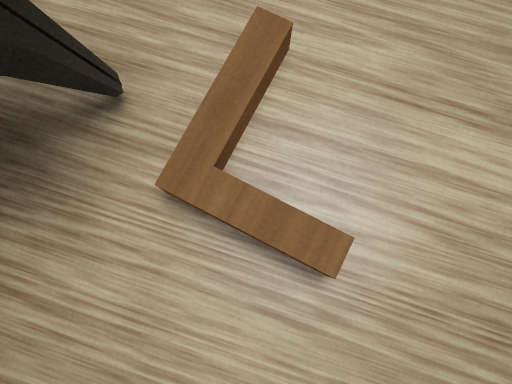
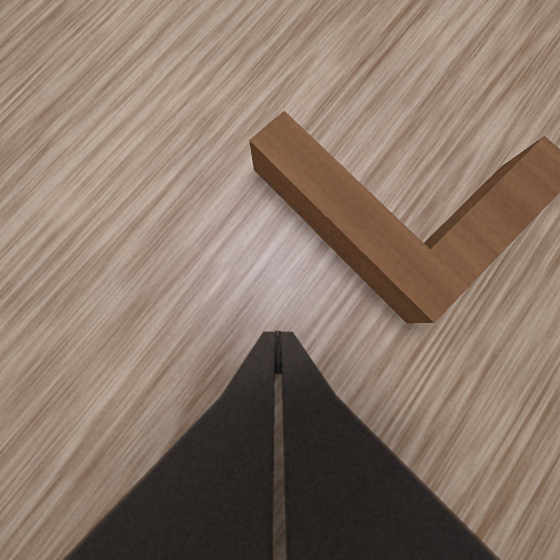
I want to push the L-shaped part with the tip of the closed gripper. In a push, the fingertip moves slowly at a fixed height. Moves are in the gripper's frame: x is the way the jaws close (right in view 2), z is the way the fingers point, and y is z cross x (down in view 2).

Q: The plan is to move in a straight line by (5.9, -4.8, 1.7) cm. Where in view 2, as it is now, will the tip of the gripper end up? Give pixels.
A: (396, 229)

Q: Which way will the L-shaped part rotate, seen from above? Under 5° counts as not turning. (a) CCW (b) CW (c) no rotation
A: c

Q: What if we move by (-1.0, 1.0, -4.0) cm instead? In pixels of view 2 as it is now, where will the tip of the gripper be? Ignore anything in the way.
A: (247, 411)

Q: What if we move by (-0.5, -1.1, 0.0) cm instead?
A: (267, 311)
